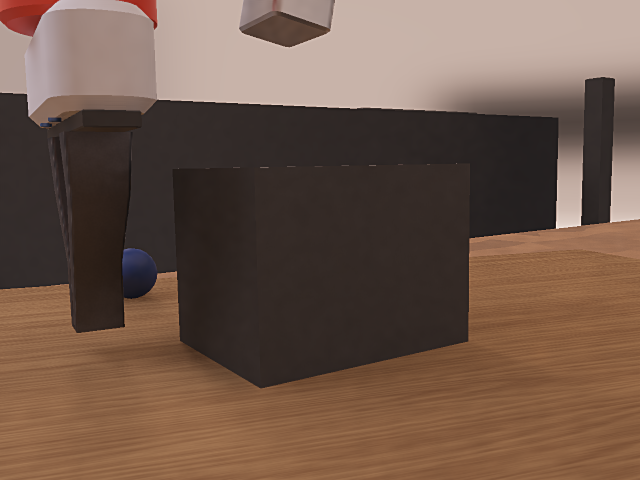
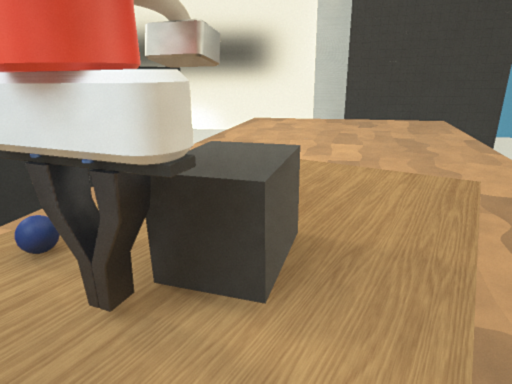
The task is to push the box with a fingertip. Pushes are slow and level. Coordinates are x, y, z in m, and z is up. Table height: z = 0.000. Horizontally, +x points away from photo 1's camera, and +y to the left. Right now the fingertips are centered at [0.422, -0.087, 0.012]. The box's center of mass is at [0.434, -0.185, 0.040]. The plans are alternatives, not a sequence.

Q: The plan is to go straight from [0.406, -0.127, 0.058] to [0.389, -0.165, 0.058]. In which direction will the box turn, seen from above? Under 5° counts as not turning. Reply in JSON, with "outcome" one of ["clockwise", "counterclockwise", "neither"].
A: {"outcome": "counterclockwise"}

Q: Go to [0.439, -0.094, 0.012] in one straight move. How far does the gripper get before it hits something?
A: All the way

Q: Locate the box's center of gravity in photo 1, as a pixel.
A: [320, 255]

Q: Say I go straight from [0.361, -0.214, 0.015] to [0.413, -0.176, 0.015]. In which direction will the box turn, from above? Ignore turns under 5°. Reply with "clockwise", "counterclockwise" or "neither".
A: clockwise

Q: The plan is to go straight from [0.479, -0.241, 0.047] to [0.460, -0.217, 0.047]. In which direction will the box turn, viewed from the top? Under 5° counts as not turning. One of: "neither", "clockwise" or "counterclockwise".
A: neither
